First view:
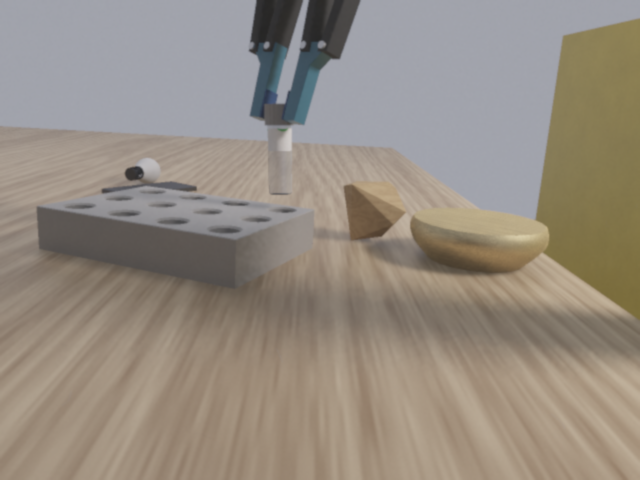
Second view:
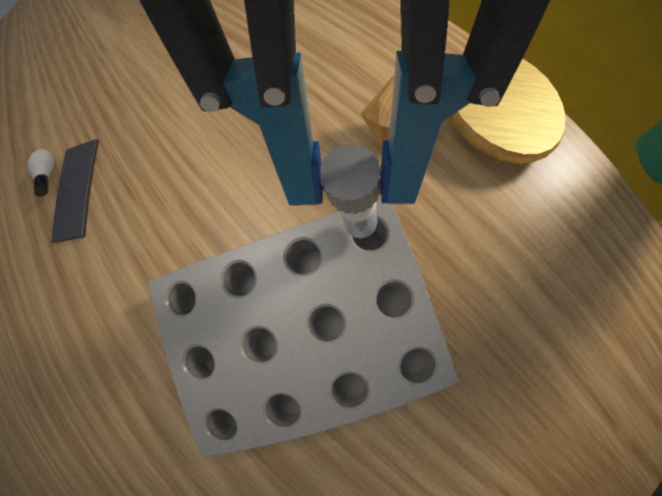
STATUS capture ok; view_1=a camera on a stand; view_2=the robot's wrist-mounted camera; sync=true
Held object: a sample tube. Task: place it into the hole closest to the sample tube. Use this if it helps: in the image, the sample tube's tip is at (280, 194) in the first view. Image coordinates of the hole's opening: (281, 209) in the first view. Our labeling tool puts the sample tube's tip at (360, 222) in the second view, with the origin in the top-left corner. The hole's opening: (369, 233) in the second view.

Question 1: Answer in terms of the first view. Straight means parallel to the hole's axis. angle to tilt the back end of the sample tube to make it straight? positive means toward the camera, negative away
+3°
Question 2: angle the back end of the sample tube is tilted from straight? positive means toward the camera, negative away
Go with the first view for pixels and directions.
-3°
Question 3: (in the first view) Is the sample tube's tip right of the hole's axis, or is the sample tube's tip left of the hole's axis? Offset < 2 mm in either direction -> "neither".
neither
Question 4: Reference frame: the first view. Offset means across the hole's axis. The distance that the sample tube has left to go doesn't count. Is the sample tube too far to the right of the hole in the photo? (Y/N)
N
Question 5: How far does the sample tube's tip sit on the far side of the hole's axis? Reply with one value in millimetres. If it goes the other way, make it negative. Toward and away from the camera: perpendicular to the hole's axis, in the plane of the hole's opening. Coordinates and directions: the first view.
+5.1
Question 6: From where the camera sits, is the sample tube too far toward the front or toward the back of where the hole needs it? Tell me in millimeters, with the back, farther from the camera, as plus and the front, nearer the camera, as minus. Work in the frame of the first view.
+5.1 mm
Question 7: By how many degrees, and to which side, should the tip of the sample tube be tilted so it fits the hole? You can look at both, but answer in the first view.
3° to the left
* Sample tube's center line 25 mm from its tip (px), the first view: (279, 155)
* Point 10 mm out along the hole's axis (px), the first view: (282, 194)
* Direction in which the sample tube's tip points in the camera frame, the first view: [0.00, 0.98, 0.20]
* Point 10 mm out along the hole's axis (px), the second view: (370, 227)
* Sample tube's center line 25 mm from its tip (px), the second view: (357, 205)
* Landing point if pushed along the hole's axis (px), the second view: (360, 227)
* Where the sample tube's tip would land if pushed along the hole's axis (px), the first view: (279, 208)
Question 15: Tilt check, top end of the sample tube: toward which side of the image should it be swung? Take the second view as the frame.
Right
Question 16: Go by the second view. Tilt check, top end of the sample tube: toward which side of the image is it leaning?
Left
